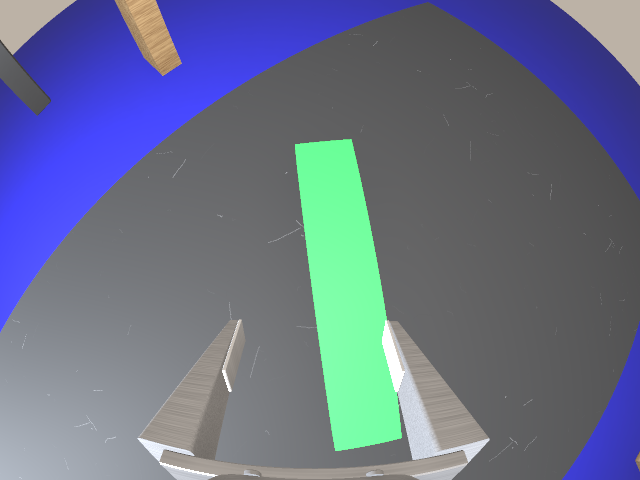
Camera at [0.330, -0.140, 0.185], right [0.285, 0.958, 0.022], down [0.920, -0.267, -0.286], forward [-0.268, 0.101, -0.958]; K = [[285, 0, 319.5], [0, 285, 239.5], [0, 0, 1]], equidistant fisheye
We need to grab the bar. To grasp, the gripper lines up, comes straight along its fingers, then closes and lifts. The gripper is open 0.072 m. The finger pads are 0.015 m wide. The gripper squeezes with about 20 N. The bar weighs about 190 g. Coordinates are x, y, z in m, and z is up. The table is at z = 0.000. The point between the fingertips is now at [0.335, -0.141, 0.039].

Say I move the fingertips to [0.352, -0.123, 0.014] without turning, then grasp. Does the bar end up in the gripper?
Yes

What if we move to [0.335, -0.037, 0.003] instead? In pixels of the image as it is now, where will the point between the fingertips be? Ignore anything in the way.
[456, 280]
